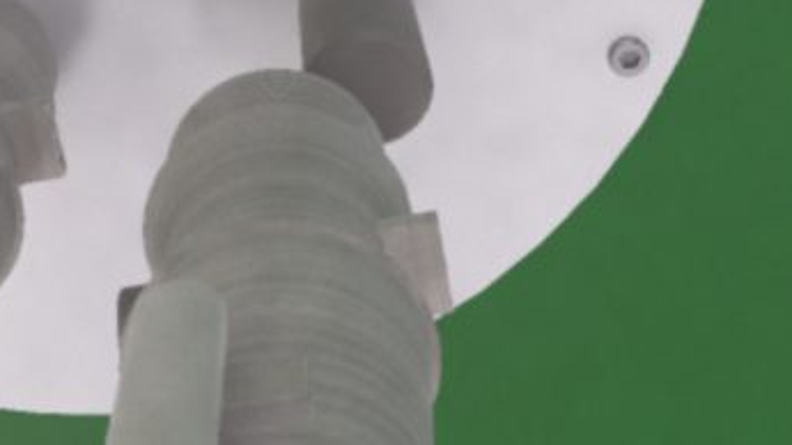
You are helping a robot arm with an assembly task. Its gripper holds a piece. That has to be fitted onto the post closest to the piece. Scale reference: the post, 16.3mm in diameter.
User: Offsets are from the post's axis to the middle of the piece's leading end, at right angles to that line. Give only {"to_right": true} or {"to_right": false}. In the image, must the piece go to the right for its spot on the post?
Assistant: {"to_right": true}
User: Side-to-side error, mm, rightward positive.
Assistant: -12 mm
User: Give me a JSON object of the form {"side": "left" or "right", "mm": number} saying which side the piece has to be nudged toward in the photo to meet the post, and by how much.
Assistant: {"side": "right", "mm": 12}
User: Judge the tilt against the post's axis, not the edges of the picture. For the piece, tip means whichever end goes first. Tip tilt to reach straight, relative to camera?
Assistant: 4° toward the camera.
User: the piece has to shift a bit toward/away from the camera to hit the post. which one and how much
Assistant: toward, 7 mm
